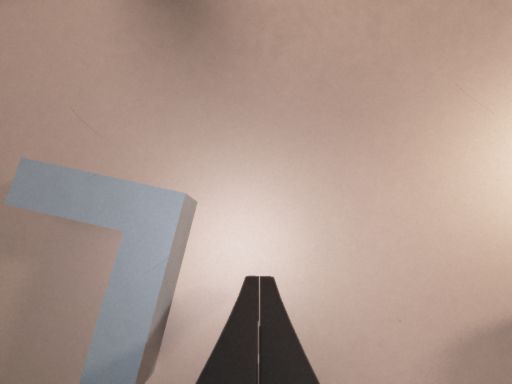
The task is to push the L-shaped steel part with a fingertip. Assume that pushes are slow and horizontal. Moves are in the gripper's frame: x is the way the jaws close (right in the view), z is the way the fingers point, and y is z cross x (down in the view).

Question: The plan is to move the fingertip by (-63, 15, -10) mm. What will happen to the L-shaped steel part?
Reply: It slides, and turns clockwise by about 35° (seen from above).

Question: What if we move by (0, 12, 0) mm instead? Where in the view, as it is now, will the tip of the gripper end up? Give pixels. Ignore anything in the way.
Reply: (259, 303)
